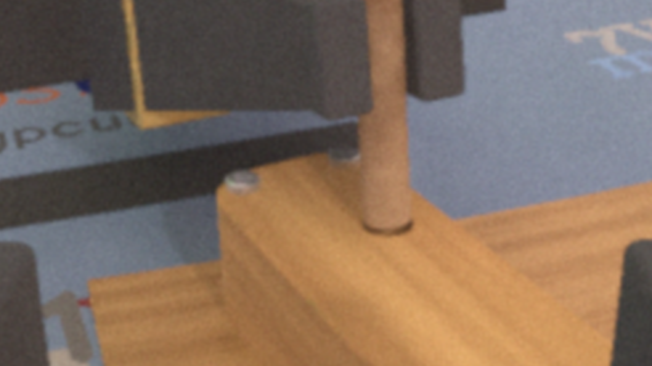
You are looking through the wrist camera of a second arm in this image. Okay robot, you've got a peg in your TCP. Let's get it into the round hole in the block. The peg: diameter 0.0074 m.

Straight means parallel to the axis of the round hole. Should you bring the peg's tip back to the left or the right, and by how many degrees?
The left, 3°
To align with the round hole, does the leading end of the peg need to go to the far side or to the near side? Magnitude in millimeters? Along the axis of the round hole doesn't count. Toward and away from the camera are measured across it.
0 mm
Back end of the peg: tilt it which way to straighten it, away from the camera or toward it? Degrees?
Toward the camera, 6°
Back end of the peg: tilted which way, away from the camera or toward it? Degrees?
Away from the camera, 6°
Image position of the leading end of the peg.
(387, 220)
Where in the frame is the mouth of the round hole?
(387, 223)
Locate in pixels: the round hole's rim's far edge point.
(387, 211)
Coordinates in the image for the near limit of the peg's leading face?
(387, 230)
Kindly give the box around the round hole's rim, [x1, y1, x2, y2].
[361, 211, 413, 236]
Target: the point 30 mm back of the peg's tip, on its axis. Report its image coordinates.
(378, 32)
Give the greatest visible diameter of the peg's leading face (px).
48 px
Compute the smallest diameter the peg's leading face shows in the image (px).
19 px
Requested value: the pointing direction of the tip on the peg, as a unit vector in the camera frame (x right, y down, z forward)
[0.06, 0.97, 0.23]
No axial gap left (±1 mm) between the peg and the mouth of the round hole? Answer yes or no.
yes
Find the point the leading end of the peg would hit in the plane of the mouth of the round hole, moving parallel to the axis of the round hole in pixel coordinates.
(387, 223)
